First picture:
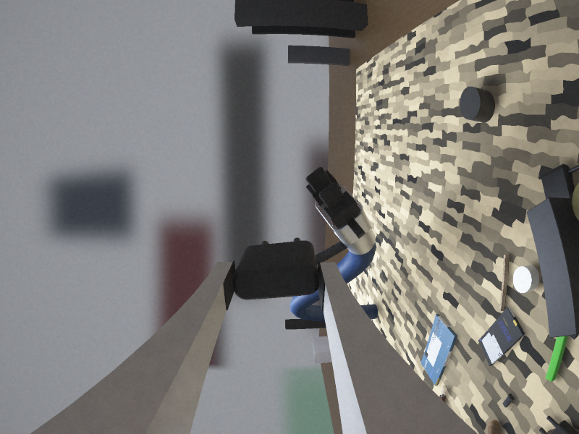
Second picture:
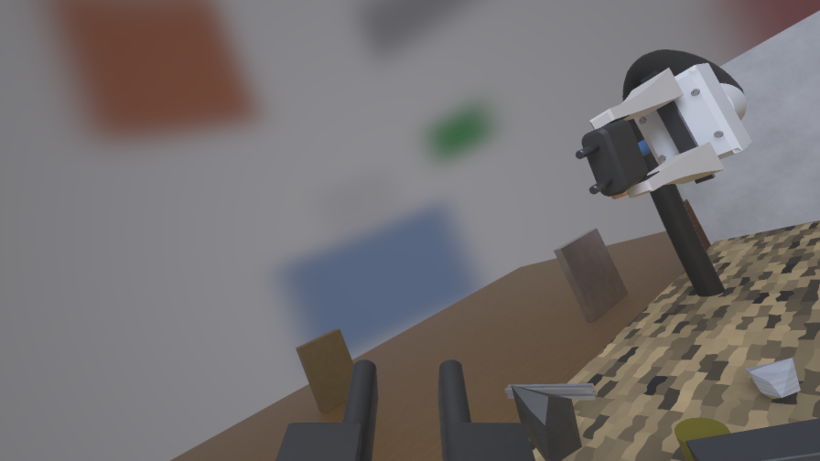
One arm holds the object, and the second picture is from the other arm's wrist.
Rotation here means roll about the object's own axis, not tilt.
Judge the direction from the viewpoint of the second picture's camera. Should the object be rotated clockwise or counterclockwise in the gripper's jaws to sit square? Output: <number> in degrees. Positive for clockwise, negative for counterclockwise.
-6.6
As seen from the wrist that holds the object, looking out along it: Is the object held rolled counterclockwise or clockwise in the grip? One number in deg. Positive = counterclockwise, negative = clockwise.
6.6
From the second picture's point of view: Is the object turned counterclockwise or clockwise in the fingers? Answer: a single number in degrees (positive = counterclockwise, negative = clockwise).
-6.6
